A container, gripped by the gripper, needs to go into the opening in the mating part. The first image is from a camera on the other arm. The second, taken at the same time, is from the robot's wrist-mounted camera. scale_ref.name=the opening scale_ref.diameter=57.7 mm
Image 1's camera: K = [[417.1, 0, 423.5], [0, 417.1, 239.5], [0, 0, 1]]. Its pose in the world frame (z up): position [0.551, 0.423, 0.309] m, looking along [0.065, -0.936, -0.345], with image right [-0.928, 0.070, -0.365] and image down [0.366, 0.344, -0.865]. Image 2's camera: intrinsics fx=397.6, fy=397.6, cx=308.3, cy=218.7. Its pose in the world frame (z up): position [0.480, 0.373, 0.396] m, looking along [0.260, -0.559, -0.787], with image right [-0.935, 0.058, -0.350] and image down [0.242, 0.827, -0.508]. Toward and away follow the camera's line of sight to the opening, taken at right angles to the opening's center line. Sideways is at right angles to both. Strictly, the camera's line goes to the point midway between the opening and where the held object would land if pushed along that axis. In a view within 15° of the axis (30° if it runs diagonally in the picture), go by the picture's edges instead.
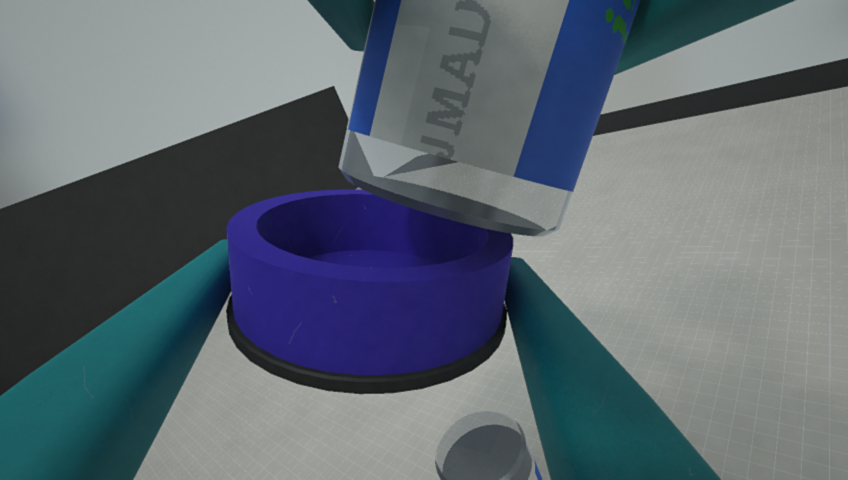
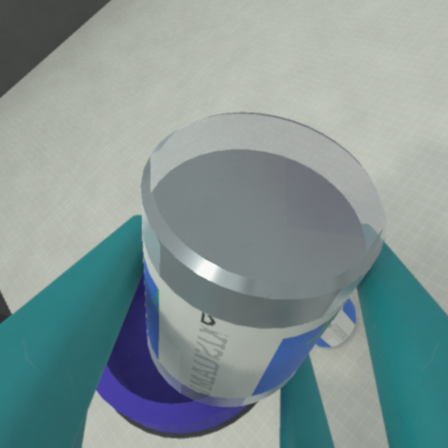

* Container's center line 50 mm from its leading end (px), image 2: (258, 238)
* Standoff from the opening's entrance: 8 mm

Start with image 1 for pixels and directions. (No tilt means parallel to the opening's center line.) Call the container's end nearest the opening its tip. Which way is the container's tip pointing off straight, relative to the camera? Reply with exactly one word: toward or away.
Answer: toward
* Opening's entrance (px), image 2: (186, 317)
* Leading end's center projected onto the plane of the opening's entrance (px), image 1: (443, 233)
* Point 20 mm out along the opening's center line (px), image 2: (176, 295)
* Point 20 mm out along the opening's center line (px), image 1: (380, 143)
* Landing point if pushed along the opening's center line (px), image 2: (232, 333)
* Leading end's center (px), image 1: (447, 202)
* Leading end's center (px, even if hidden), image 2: (231, 325)
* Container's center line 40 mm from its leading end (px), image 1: (496, 27)

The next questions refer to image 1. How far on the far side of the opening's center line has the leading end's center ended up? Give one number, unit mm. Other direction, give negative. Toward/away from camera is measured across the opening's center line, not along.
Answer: -5

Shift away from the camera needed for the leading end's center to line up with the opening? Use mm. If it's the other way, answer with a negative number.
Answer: +5
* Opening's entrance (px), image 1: (376, 222)

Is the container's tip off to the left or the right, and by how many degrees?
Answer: The left, 10°

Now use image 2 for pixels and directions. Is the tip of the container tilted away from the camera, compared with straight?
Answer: No

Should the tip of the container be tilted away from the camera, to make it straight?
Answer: Yes
